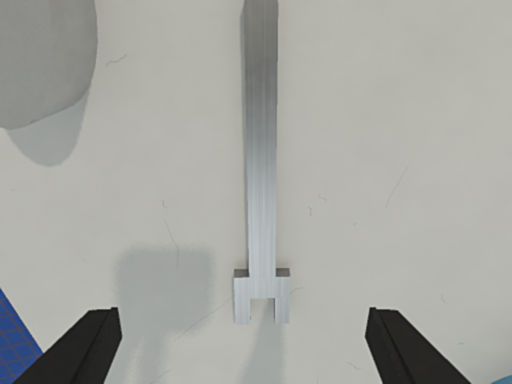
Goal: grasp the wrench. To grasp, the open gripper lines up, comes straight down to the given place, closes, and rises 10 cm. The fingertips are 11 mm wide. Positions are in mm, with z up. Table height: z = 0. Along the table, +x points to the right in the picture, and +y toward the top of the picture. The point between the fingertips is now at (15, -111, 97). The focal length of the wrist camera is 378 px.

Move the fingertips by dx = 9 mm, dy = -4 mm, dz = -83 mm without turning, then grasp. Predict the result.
The fingers miss it, and close on air.
